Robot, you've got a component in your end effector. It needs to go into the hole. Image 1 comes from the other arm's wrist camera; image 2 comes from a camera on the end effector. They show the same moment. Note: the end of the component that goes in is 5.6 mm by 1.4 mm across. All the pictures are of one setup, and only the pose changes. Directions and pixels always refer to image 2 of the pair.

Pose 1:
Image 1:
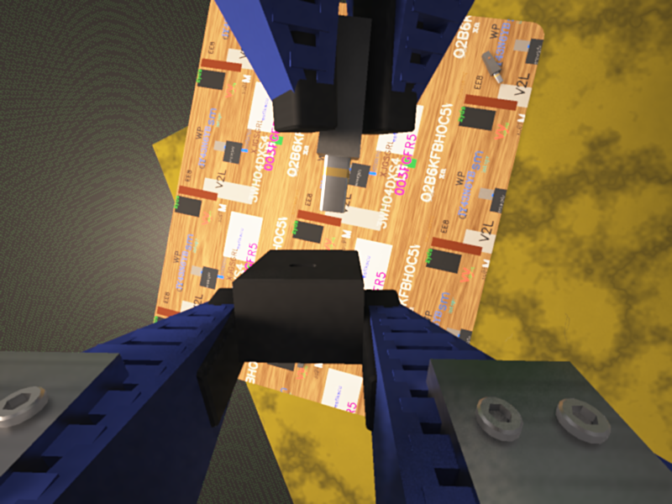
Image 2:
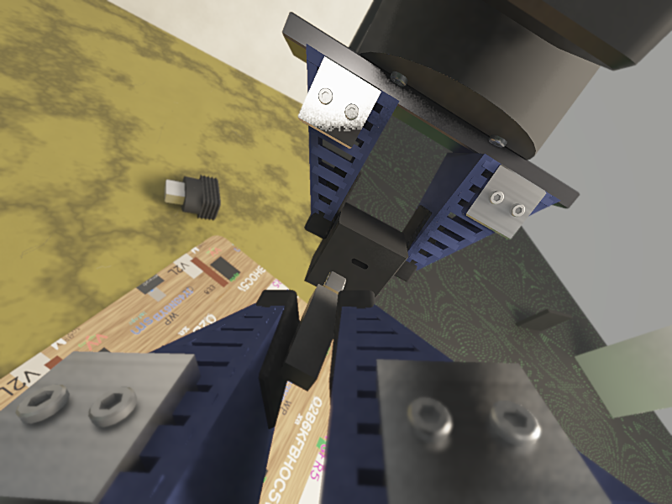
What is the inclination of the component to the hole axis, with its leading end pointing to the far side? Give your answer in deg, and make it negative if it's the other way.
+2

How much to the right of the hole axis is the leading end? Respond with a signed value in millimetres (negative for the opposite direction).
-6.3
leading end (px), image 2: (337, 276)
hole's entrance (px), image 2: (359, 263)
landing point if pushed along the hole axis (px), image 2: (341, 255)
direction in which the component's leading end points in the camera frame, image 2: [0.22, -0.45, 0.86]

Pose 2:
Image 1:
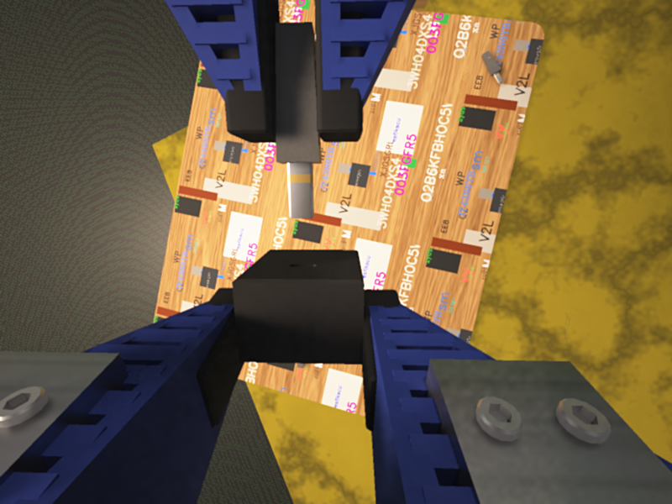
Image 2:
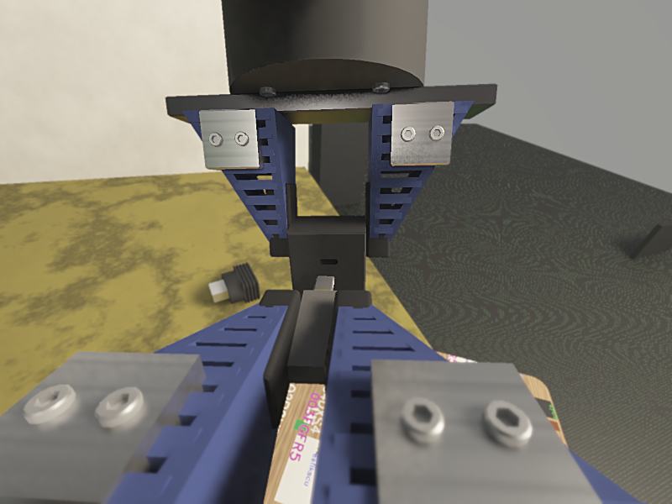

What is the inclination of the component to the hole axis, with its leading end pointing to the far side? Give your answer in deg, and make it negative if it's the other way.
0

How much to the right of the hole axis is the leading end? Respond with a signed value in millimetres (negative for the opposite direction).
0.0
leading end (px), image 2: (325, 278)
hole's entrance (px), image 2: (328, 261)
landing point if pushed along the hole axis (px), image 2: (328, 261)
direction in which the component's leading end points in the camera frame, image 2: [0.06, -0.42, 0.91]

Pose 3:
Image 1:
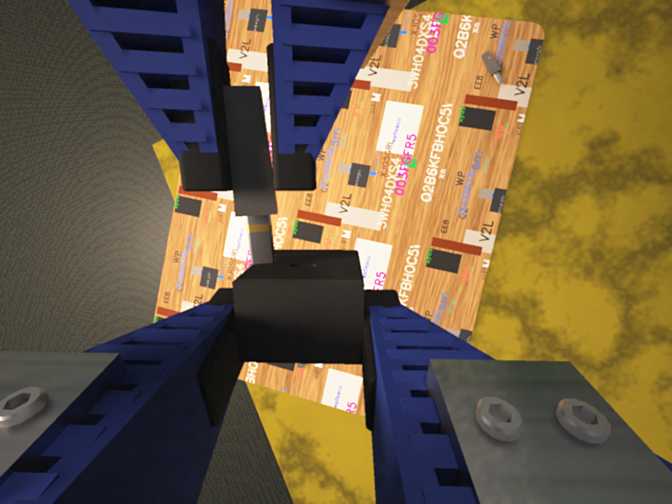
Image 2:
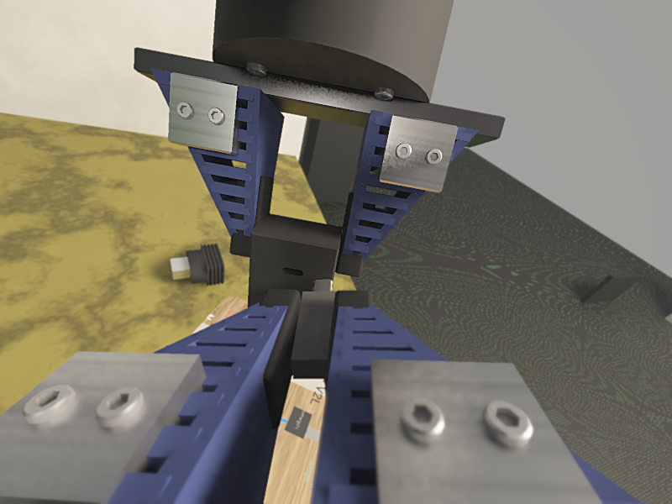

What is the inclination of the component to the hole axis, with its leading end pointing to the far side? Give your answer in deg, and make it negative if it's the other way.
+5

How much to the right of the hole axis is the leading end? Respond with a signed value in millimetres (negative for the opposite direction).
+9.5
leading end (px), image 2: (323, 281)
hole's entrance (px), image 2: (292, 271)
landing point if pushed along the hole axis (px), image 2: (323, 280)
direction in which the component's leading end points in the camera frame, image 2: [0.02, -0.35, 0.94]

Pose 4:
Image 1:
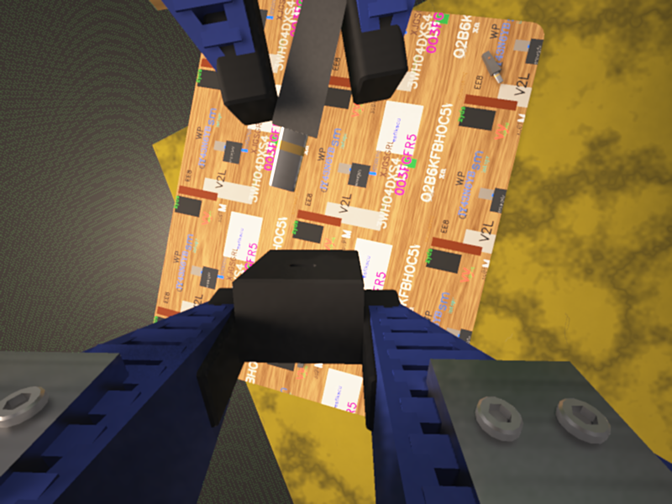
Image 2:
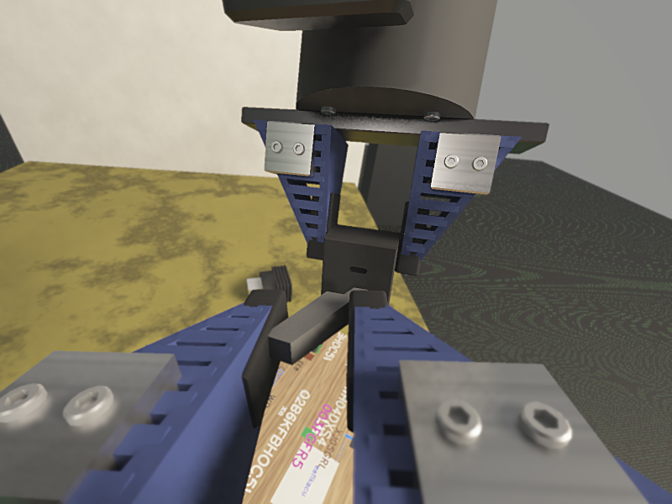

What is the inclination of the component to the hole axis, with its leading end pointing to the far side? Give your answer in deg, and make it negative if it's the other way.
+1

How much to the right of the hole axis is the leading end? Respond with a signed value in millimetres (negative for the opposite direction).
+3.3
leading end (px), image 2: (360, 290)
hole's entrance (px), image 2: (358, 270)
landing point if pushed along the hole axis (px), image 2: (369, 268)
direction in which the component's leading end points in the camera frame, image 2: [0.51, -0.20, 0.84]

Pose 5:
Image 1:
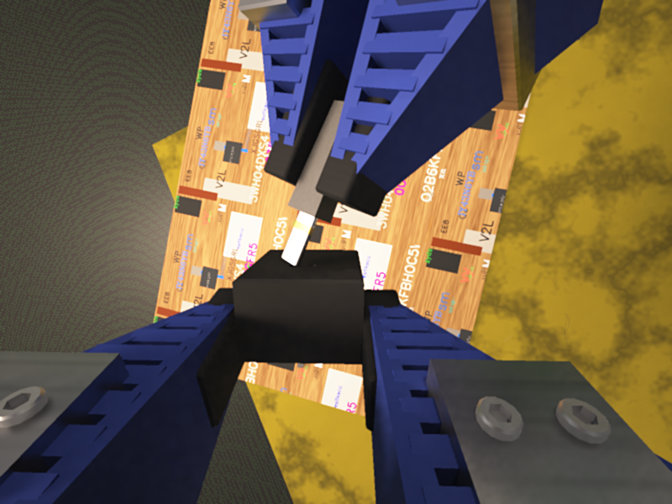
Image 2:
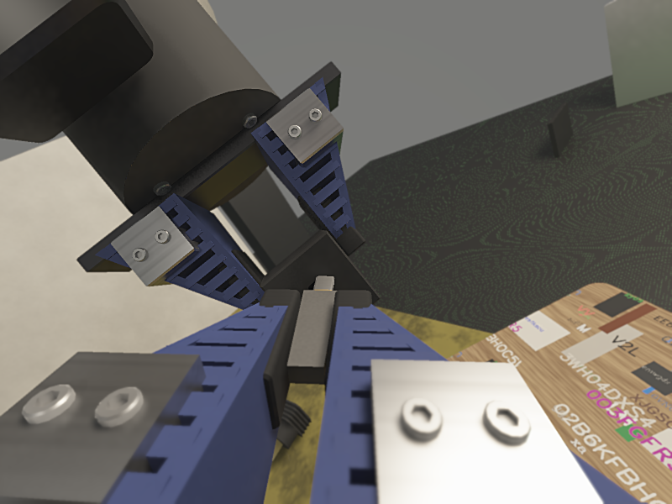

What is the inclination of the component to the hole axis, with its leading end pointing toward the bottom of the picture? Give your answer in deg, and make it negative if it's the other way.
-19

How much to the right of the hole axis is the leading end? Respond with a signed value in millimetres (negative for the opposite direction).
+2.4
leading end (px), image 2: (325, 278)
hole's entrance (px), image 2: (317, 283)
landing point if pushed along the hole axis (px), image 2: (324, 277)
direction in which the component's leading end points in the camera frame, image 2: [0.06, -0.42, 0.91]

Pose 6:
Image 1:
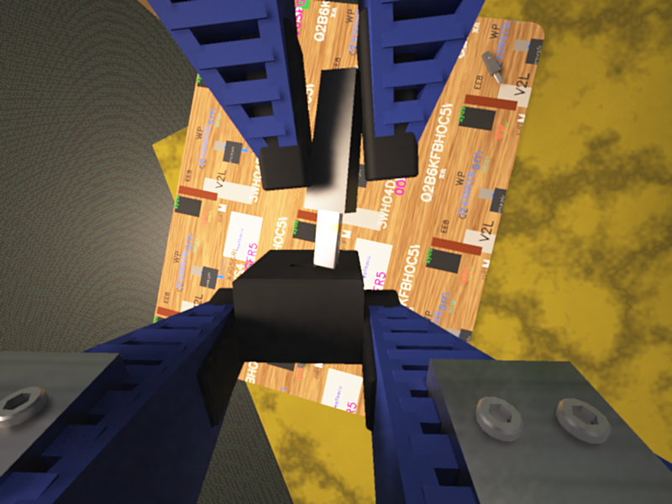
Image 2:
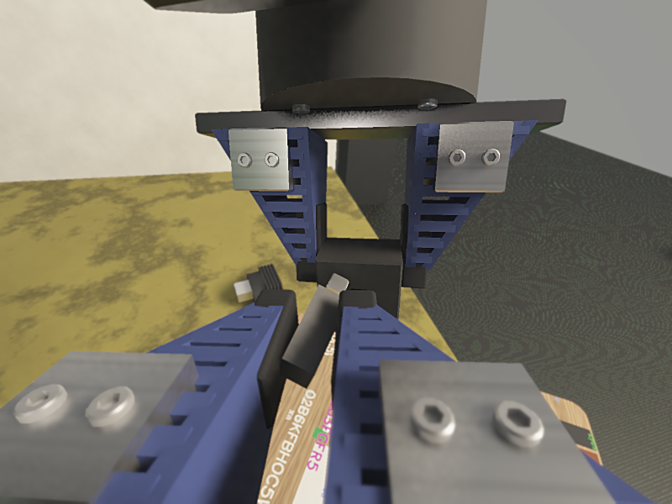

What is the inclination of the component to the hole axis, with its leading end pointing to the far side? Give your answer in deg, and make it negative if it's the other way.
-1

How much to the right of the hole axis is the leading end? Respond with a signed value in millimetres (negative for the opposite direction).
-6.4
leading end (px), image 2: (340, 278)
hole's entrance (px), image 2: (359, 291)
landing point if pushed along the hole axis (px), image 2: (341, 275)
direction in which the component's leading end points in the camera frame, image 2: [0.25, -0.42, 0.87]
